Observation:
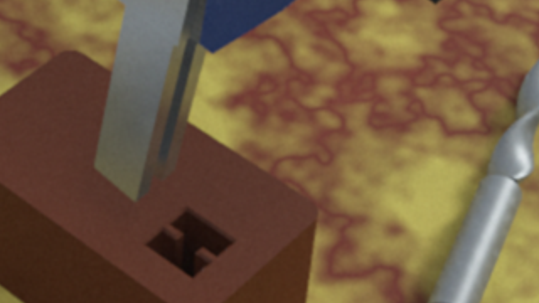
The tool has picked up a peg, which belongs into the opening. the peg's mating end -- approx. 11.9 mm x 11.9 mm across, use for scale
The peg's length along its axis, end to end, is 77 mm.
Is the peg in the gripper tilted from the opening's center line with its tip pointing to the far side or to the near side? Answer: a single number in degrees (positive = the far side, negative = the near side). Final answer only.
7
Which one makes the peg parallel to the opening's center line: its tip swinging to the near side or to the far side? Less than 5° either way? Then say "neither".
near side
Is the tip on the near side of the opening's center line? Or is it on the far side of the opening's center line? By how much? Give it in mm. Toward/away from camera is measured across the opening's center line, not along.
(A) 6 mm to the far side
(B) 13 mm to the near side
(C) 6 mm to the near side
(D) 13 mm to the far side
A
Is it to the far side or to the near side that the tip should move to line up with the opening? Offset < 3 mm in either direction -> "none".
near side
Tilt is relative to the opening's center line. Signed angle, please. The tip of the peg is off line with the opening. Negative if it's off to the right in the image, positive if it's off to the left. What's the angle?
8°
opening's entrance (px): (189, 241)
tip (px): (134, 168)
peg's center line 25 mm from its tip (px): (151, 95)
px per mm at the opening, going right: 4.7
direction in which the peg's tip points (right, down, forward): [-0.15, 0.57, 0.80]
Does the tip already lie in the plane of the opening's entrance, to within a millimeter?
no
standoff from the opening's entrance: 16 mm
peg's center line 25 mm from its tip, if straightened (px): (134, 81)
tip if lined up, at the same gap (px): (191, 191)
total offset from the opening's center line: 13 mm
